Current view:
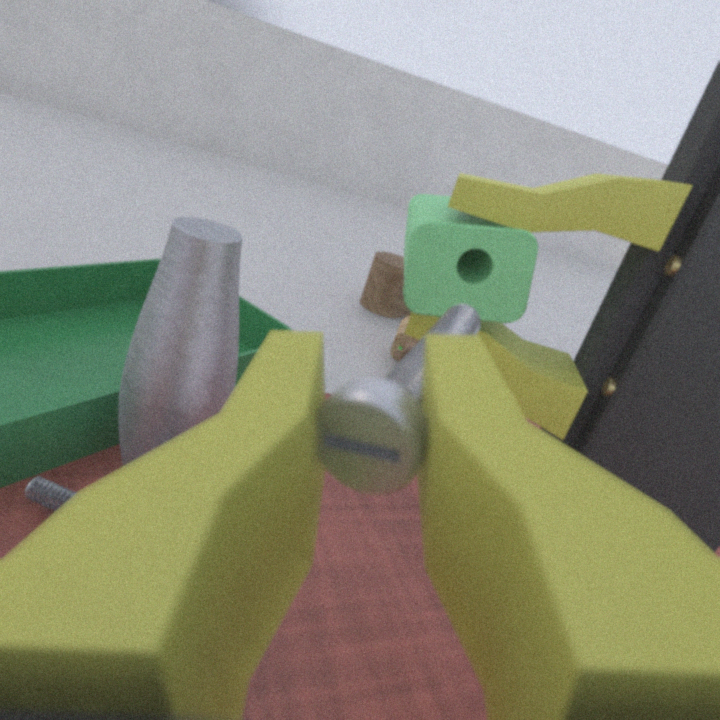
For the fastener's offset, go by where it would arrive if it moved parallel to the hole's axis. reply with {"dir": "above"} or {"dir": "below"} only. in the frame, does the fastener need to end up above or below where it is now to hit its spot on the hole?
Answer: {"dir": "above"}
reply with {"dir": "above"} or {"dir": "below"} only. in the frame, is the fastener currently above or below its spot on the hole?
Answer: {"dir": "below"}
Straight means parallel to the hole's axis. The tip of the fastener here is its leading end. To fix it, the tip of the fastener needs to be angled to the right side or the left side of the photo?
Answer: It needs to be angled to the left side.
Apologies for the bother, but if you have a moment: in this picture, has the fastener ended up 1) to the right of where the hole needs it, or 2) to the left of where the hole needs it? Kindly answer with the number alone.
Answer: 2
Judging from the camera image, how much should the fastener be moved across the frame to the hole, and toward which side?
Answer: 5.0 mm toward the right
